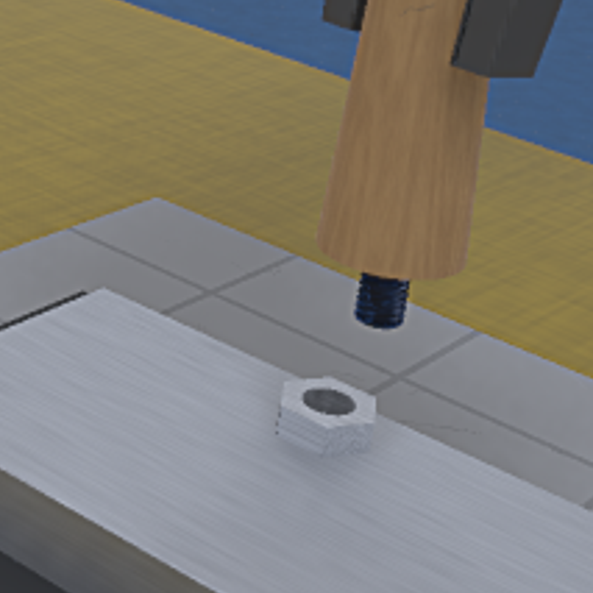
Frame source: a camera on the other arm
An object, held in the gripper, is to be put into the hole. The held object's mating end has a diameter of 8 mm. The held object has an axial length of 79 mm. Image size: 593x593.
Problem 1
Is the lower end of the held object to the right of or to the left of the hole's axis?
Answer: right
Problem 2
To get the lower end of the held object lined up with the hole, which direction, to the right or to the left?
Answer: left
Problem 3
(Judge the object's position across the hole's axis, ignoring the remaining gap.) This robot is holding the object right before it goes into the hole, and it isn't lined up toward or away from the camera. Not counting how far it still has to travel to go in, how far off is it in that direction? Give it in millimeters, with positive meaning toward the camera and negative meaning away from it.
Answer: +4.9 mm
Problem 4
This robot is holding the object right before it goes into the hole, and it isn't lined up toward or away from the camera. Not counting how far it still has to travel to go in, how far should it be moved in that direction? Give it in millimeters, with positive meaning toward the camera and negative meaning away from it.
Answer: -4.9 mm
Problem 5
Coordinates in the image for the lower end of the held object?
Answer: x=378, y=319
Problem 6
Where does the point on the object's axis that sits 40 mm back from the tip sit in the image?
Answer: x=420, y=77
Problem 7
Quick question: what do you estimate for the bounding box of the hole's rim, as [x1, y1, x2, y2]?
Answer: [301, 388, 356, 415]
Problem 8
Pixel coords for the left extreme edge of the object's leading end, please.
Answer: x=354, y=315
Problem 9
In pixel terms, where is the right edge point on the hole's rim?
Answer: x=356, y=407
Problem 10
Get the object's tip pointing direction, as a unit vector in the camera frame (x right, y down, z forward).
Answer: [-0.08, 0.93, 0.36]
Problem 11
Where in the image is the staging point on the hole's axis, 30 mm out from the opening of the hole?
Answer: x=359, y=237
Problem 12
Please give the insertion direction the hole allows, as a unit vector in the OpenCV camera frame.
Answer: [-0.09, 0.92, 0.38]
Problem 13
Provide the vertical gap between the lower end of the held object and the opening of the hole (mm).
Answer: 18.8 mm
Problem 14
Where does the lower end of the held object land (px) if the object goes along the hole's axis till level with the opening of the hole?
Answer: x=358, y=422
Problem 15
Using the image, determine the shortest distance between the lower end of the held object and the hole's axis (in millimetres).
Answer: 7.2 mm
